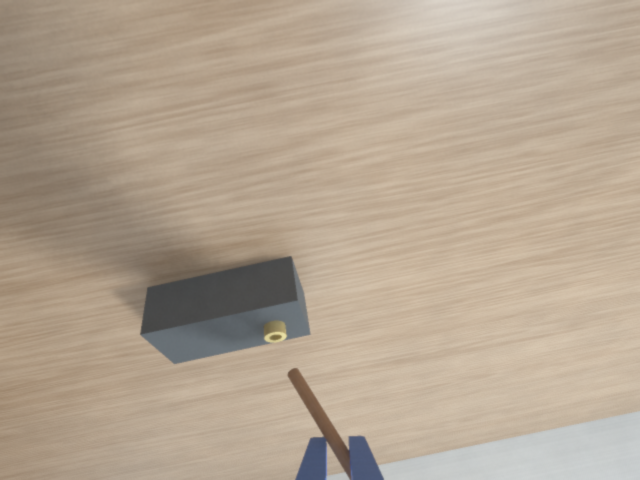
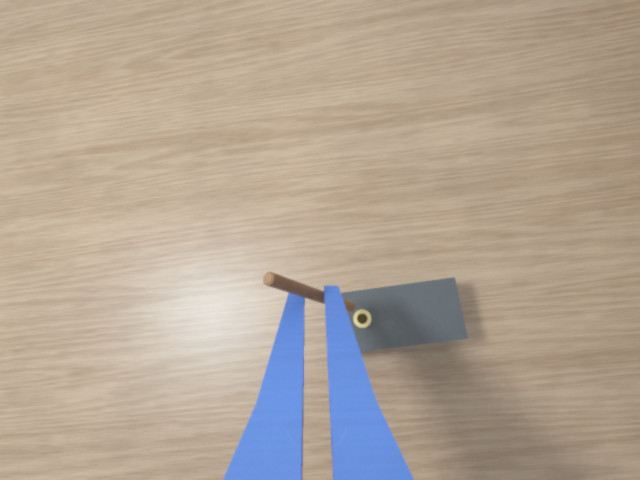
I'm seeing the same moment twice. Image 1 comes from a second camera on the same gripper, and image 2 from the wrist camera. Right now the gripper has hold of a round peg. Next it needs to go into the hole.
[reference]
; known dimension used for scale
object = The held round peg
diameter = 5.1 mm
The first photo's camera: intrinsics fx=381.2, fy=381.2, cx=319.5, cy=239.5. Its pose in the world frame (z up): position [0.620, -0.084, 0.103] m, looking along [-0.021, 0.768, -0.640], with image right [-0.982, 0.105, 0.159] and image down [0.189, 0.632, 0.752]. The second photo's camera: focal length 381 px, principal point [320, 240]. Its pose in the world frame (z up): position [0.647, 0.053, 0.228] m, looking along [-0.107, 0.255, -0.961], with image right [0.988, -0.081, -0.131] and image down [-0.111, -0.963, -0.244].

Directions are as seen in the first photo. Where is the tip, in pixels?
[291, 370]
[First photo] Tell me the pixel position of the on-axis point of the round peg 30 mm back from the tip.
[333, 439]
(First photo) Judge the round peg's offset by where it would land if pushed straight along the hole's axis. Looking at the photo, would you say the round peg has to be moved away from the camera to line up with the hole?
No
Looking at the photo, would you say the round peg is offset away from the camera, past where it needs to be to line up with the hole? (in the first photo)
Yes
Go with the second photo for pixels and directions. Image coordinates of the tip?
[350, 307]
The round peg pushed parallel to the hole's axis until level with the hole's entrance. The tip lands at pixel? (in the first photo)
[288, 340]
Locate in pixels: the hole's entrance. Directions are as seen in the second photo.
[362, 318]
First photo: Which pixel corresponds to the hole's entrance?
[275, 337]
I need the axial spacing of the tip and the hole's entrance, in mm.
13.2 mm
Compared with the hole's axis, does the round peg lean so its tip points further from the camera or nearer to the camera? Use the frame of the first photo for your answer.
Nearer
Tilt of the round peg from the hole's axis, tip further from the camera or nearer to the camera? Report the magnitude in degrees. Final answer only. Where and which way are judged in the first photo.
Nearer, 5°
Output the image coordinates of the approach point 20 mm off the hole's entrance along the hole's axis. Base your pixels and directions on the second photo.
[361, 316]
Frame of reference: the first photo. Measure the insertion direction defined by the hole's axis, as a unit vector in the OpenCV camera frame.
[-0.16, -0.75, 0.64]
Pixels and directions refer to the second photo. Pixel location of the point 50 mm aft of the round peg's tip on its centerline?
[289, 285]
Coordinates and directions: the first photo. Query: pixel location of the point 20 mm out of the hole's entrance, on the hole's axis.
[279, 384]
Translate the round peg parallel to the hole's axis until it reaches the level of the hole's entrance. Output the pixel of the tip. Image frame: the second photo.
[352, 308]
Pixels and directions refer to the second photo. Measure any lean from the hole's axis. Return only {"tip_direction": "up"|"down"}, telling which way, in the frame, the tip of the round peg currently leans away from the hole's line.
{"tip_direction": "down"}
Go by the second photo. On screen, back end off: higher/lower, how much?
Higher, 5°
